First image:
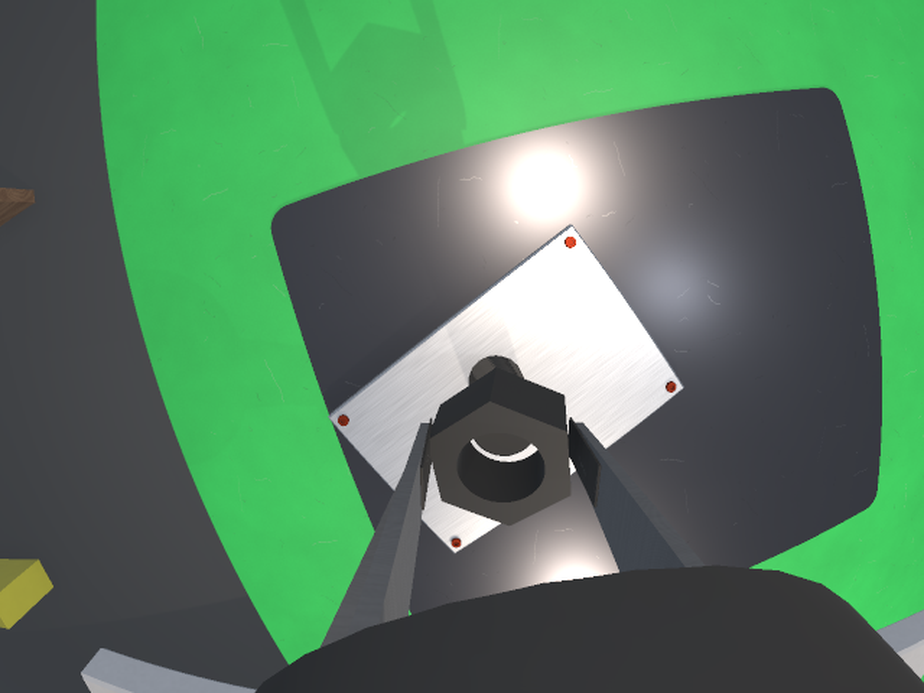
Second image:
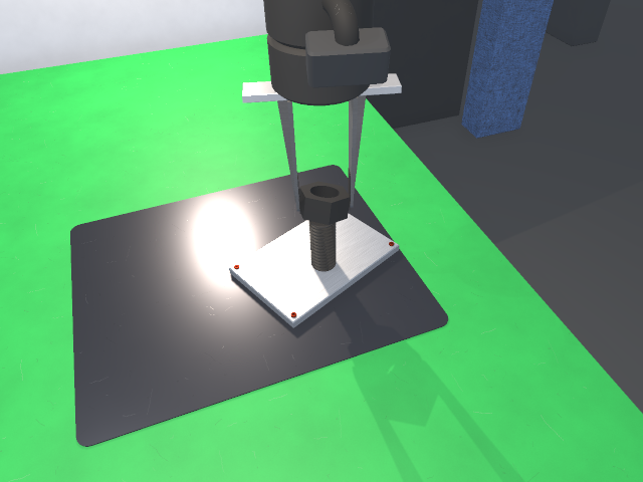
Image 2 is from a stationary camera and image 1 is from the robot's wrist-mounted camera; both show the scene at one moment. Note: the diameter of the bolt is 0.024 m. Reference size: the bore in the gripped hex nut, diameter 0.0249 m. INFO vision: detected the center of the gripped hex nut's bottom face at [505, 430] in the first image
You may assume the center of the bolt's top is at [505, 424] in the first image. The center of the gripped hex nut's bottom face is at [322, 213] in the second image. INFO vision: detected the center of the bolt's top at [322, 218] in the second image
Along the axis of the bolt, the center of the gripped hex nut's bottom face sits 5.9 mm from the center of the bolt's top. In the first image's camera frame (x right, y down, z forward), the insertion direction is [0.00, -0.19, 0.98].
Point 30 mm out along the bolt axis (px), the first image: [513, 462]
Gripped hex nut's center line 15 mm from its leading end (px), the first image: [502, 458]
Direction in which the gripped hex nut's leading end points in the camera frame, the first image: [0.14, -0.40, 0.91]
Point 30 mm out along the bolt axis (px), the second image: [321, 190]
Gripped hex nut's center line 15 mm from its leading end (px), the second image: [324, 197]
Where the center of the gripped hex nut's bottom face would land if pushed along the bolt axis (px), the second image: [322, 218]
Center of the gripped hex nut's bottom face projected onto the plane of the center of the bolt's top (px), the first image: [504, 423]

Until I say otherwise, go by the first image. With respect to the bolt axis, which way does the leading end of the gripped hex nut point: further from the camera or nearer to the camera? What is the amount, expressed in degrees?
10.6° nearer

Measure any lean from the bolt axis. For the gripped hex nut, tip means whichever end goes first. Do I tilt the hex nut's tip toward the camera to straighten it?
No.

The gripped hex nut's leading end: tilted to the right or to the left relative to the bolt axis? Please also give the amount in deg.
10.9° right

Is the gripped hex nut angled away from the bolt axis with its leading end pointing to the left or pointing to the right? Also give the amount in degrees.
10.9° right
